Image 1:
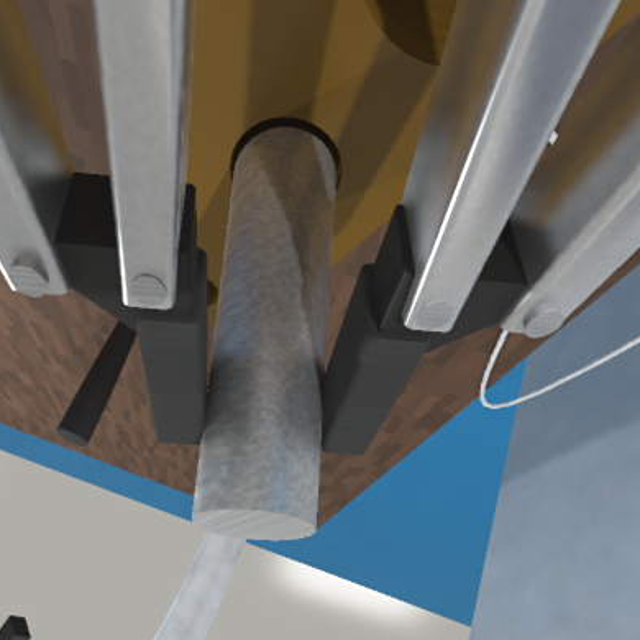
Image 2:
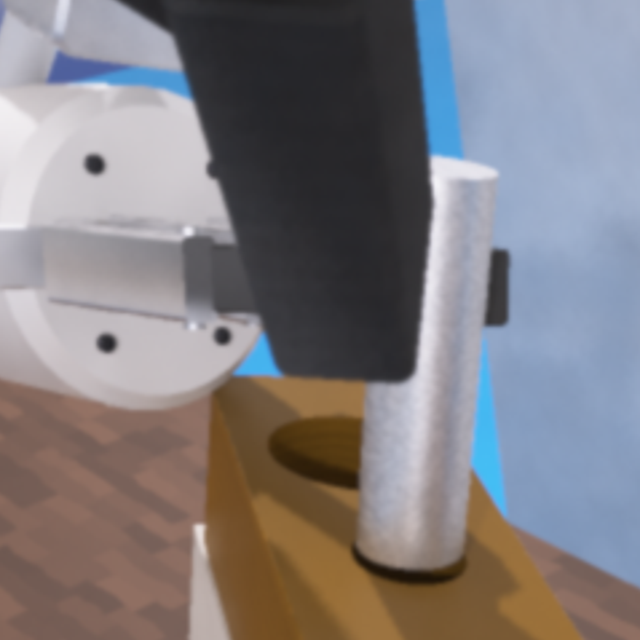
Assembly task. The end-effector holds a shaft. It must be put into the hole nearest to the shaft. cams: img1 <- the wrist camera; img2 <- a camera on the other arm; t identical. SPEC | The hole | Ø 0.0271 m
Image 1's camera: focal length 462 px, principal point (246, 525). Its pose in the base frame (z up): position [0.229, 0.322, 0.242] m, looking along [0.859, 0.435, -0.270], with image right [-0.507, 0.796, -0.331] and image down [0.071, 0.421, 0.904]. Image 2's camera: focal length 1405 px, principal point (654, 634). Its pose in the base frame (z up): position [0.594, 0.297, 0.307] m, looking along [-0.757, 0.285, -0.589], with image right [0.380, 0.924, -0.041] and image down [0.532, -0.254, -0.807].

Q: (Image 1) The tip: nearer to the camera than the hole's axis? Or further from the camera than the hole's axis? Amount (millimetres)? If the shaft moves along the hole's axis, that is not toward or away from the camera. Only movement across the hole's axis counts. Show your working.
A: Image 1: tip at (284, 181), hole at (285, 174)
Image 2: tip at (410, 547), hole at (409, 556)
Let g be the gap along the axis, d the offset away from image 1's camera, and s the offset to the right in image 1
s ≈ 0.0 mm
In image 1 it looks 1.5 mm out along the axis: 0.7 g + 0.72 d = 1.5
In image 2 it looks 2.1 mm out along the axis: 0.88 g - 0.32 d + 0.35 s = 2.1
Solving: g = 2.3 mm, d = -0.2 mm
=> 0.2 mm nearer
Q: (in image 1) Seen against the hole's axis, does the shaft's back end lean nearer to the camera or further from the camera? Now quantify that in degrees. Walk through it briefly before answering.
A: If it were straight, the shaft would be seen about 45° from end-on
It's seen about 40° from end-on
Its back end leans 45 - 40 = 5° nearer to the camera, so its tip points further from the camera
=> 5° nearer
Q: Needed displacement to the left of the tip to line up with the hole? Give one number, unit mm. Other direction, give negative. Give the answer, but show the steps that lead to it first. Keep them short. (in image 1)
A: Tip at (284, 181), hole at (285, 174)
Gap along the axis ≈ 2.3 mm
Pushed straight in, it lands at (285, 173)
Its miss has a component of 0.1 px to the right
Scale that way ≈ 4.12 px/mm
Offset = 0.1 / 4.12 = 0.0 mm
=> 0.0
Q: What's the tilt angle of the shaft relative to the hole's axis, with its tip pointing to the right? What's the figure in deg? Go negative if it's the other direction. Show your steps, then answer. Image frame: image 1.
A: Tip at (284, 181)
50 mm back along its center line: (268, 365)
If it were straight, that would be at (262, 375)
The difference has a component of 4.2 px to the right
At about 4.52 px/mm, that's 4.2 / 4.52 = 0.9 mm
Its back end leans asin(0.9 / 50) = 1° that way, so its tip points to the left
=> -1
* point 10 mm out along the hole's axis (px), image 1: (281, 210)
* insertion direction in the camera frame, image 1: [0.11, -0.98, 0.15]
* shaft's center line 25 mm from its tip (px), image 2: (417, 445)
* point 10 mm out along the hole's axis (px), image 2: (414, 518)
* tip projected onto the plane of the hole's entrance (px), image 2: (409, 555)
